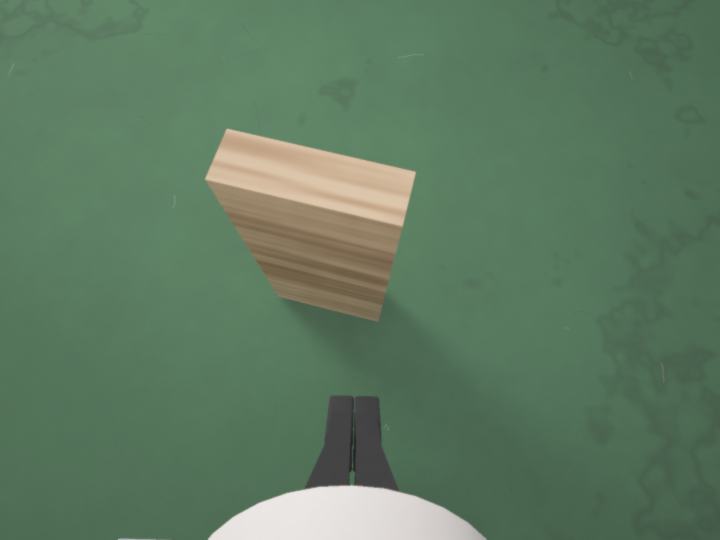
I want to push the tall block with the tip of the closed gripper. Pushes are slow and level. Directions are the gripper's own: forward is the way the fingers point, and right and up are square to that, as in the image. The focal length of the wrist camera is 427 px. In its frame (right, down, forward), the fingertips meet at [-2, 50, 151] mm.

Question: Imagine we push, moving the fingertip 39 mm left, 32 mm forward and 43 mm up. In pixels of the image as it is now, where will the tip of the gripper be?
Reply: [259, 265]

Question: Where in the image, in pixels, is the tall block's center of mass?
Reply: [325, 254]

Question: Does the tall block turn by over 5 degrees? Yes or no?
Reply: Yes

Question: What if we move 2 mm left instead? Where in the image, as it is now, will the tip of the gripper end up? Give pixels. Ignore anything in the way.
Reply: [347, 412]
